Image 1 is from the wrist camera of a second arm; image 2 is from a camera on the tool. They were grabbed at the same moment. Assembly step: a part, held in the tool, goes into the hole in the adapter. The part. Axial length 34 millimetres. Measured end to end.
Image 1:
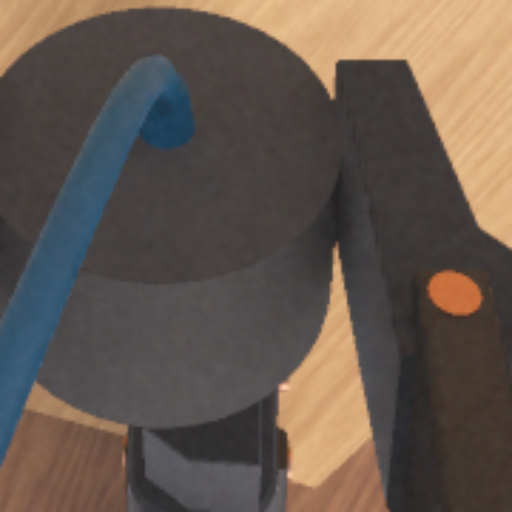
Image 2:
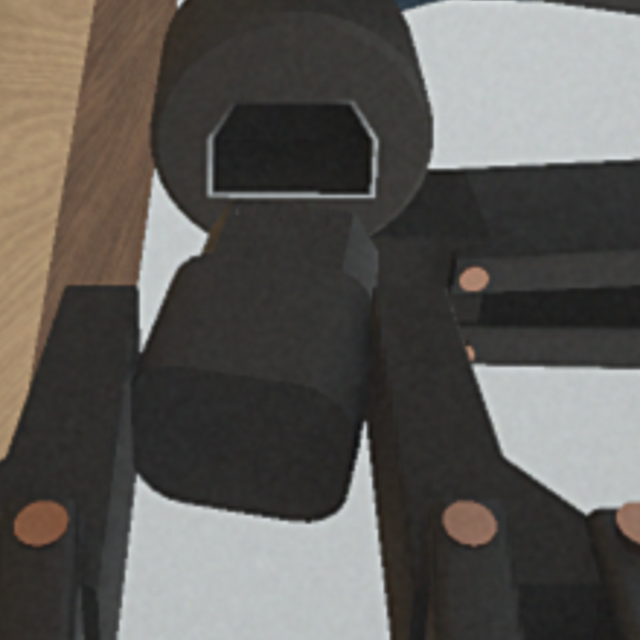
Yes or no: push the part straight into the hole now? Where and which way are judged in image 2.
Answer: No. Swing the part's back end 11° right, pivoting on its tip. Move the part 0.06 cm right and 0.47 cm to the near side. Then slide it straight in.
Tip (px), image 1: [203, 362]
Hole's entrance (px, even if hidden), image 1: [166, 269]
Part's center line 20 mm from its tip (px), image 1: [203, 432]
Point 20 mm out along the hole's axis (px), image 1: [166, 380]
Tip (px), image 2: [293, 249]
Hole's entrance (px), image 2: [292, 149]
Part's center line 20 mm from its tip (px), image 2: [263, 354]
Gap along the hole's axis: 1.68 cm
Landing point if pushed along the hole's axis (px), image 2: [289, 177]
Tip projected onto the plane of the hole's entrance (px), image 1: [205, 269]
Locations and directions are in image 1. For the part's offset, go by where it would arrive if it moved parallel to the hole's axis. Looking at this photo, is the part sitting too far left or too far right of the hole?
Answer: It's sitting too far right.
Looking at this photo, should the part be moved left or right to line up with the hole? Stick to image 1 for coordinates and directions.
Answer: It should be moved left.
